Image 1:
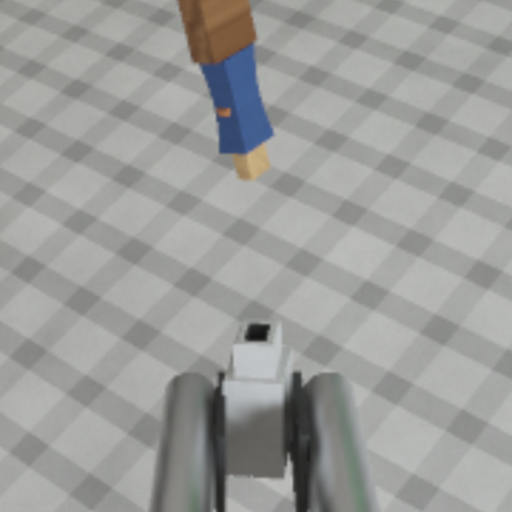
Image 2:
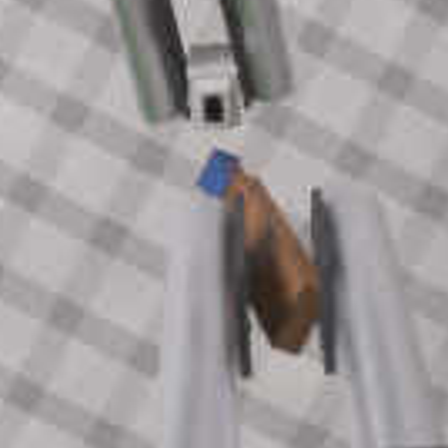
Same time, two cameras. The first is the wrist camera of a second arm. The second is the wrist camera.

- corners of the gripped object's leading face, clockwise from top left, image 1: (238, 180), (256, 166), (270, 167), (252, 181)
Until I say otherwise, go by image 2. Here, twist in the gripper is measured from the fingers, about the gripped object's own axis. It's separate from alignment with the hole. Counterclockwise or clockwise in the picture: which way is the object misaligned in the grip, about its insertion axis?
clockwise
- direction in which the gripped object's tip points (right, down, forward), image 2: [-0.23, -0.27, 0.94]
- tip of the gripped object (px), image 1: (254, 173)
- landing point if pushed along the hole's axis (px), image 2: (213, 109)
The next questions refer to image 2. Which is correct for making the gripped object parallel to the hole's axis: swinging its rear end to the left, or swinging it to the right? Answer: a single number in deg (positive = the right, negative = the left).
-11
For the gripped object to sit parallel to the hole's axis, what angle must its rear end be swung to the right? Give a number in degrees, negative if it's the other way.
-11
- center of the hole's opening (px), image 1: (257, 332)
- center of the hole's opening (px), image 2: (213, 109)
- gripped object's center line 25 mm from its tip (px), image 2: (243, 217)
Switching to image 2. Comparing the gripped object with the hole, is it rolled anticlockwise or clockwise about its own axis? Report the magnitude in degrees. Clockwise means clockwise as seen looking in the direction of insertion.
Can't tell exactly from this view: somewhere between 55 deg clockwise and 22 deg clockwise. A closer look or another angle would help.
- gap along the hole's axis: 27 mm
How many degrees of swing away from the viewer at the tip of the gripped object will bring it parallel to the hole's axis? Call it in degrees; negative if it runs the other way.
-1
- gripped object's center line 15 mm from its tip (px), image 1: (231, 77)
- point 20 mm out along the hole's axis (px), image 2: (213, 147)
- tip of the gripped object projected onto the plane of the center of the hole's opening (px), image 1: (258, 332)
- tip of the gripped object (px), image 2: (212, 161)
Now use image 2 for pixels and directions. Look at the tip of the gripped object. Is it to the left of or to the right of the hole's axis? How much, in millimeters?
0 mm
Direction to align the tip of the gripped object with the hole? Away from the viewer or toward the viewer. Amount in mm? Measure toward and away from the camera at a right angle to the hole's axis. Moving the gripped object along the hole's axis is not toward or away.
0 mm
